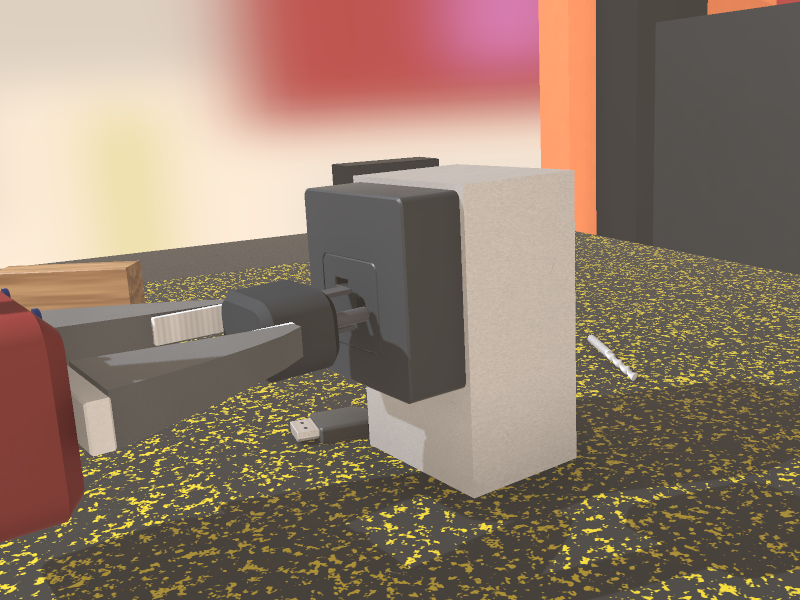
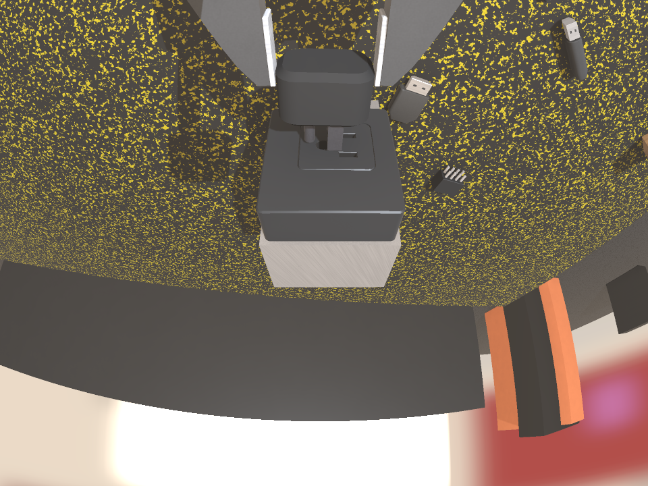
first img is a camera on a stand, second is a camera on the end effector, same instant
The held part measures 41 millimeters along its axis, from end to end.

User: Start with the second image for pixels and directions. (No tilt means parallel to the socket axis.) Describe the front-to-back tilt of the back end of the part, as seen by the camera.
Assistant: Leaning away from the camera
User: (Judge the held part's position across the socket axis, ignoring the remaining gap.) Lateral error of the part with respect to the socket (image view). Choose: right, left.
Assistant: Left
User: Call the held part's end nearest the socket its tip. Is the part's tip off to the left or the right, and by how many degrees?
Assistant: The left, 1.6°
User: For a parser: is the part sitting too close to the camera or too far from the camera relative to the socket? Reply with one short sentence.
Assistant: It is too far from the camera.
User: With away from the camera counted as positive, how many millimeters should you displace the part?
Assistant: -1 mm
